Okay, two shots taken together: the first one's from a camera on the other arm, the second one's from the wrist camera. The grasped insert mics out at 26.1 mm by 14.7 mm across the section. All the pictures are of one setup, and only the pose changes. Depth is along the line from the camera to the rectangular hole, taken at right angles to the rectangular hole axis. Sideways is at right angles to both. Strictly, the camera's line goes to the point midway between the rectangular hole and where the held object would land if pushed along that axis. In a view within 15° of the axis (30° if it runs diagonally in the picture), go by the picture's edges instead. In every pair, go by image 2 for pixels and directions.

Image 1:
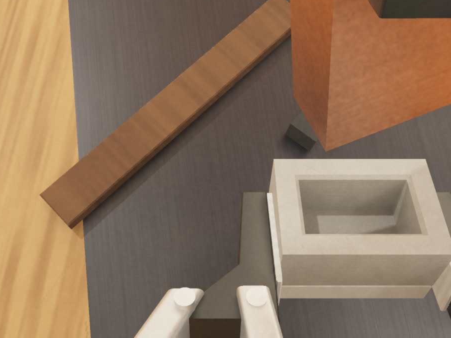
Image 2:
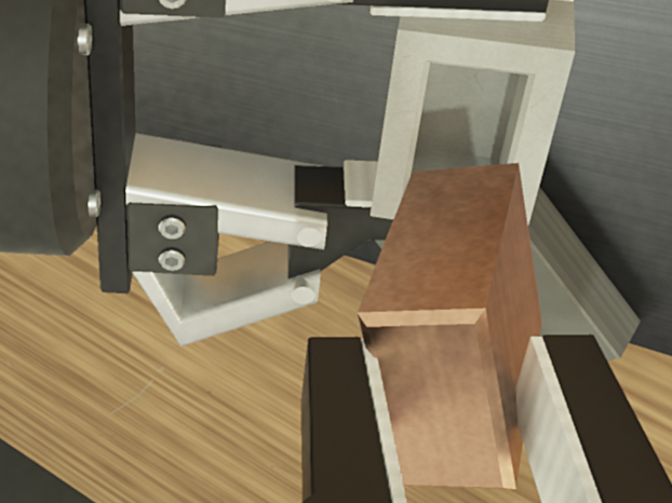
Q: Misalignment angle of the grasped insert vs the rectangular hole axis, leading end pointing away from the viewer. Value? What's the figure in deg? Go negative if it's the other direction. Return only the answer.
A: 9.3

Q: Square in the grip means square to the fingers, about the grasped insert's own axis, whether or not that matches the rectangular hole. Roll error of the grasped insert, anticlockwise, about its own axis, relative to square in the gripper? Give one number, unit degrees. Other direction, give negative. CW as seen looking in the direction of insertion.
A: 15.9

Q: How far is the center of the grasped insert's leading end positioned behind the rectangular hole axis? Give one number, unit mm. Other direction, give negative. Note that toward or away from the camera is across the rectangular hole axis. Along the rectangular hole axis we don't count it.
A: -3.5

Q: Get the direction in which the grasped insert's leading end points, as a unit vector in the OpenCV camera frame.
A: [0.35, -0.50, 0.79]

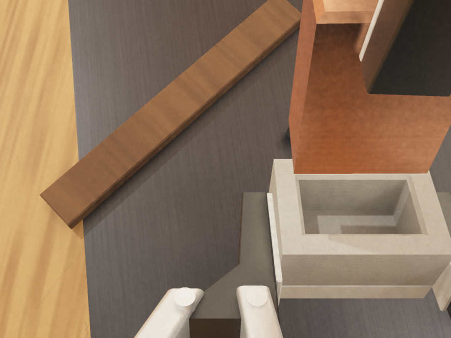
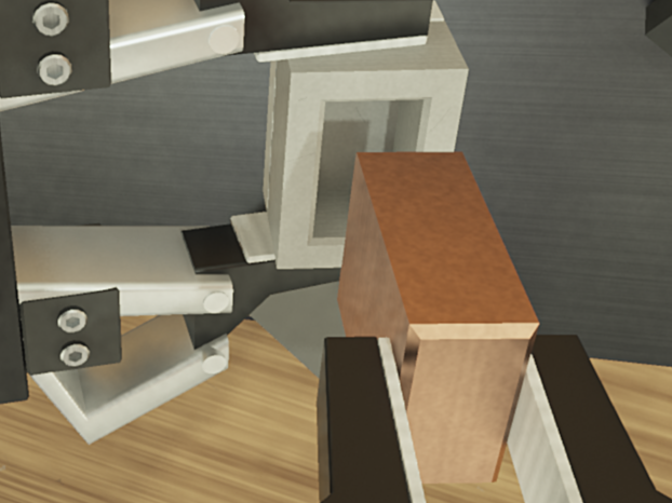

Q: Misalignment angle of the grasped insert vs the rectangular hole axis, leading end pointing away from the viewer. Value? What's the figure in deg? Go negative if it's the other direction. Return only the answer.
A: 1.9

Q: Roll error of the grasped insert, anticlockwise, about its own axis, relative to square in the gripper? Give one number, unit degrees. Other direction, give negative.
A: -1.0

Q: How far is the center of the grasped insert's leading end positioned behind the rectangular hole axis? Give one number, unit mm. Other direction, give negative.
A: -5.1

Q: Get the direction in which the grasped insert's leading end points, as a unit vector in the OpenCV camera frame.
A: [-0.03, -0.59, 0.80]
